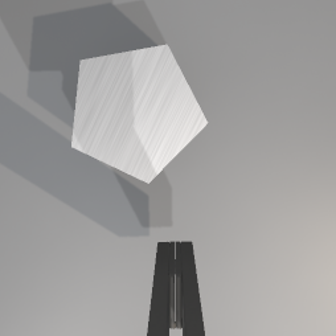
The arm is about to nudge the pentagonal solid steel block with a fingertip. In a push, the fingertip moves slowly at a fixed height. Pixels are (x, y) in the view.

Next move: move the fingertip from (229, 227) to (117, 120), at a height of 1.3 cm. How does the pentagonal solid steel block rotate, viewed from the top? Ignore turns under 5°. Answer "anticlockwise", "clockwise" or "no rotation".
clockwise
